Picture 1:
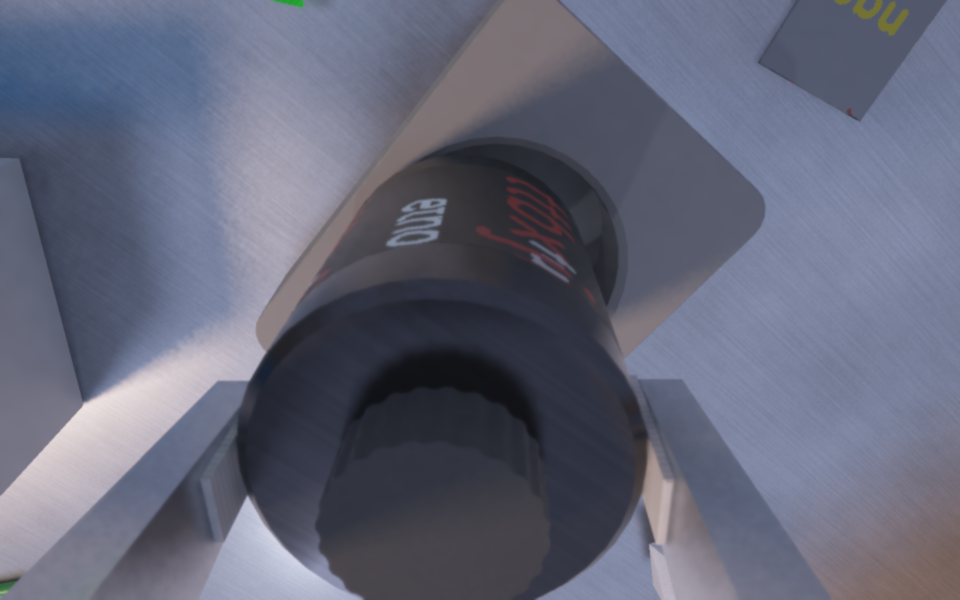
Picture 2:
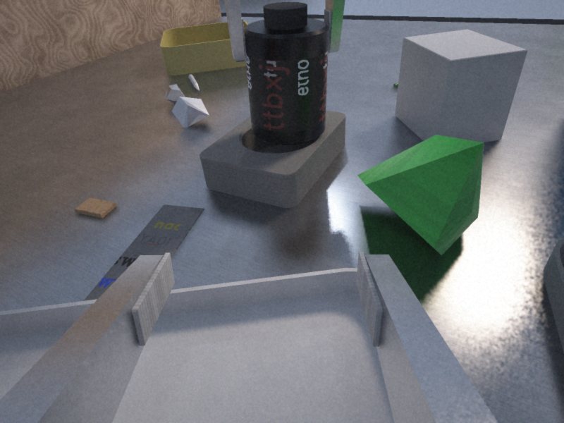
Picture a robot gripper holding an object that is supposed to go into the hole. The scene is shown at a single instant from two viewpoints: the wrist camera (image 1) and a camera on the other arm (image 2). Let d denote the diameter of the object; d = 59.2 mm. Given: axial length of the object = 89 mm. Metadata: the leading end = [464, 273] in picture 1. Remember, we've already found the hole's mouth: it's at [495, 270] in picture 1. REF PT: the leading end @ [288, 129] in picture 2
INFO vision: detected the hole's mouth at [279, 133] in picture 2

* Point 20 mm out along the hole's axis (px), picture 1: [498, 305]
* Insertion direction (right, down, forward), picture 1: [-0.02, -0.42, 0.91]
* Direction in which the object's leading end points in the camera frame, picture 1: [0.02, -0.41, 0.91]
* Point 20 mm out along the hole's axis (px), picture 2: [277, 110]
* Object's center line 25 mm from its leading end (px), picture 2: [287, 99]
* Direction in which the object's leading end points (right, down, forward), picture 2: [0.03, 0.80, 0.60]
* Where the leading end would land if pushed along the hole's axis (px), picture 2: [288, 132]
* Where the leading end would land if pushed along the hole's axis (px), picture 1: [464, 268]

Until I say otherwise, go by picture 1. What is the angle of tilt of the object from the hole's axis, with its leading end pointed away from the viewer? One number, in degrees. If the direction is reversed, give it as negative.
1

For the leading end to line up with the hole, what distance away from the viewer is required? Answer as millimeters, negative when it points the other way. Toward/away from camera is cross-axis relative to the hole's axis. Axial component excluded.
0.9
